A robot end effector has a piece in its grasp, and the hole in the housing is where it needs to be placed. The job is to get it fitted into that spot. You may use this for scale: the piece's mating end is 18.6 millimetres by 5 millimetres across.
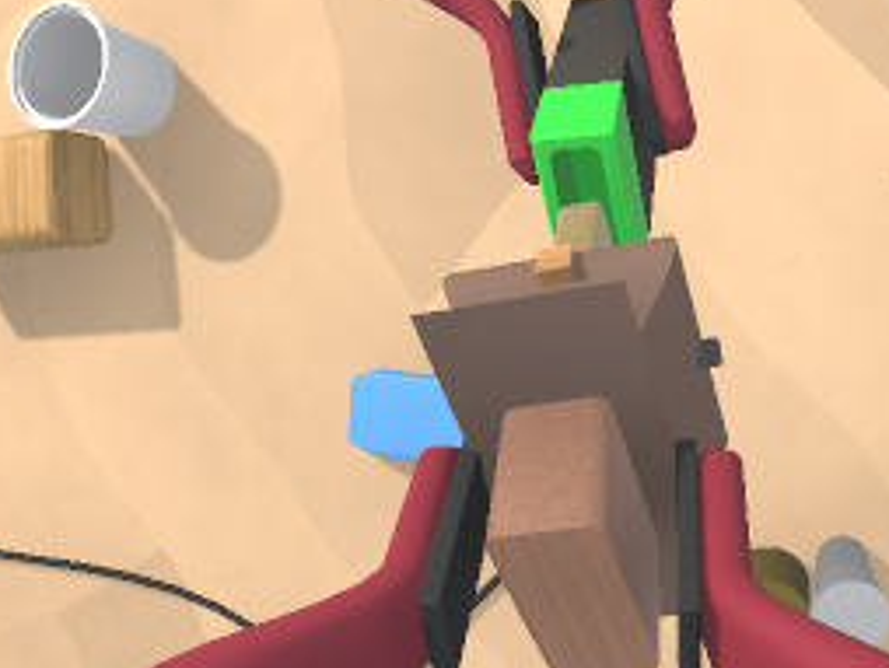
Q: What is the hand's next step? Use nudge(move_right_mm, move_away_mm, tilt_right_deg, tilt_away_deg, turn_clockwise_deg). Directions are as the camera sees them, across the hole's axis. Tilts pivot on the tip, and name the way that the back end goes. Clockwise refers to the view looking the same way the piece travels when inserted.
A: nudge(-2.0, -3.9, -3, 2, 4)
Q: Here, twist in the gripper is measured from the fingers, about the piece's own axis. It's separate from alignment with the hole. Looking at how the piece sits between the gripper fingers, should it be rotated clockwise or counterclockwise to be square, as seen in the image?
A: Clockwise
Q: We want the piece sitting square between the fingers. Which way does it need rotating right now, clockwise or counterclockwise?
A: It needs rotating clockwise, by 11°.
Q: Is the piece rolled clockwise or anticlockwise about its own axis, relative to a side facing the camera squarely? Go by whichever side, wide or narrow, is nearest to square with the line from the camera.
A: Anticlockwise
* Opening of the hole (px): [588, 221]
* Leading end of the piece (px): [598, 267]
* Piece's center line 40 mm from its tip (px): [581, 535]
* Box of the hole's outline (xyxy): [551, 147, 624, 289]
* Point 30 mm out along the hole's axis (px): [557, 402]
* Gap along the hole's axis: 3.1 mm
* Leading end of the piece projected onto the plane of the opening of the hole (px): [601, 251]
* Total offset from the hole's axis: 4.4 mm
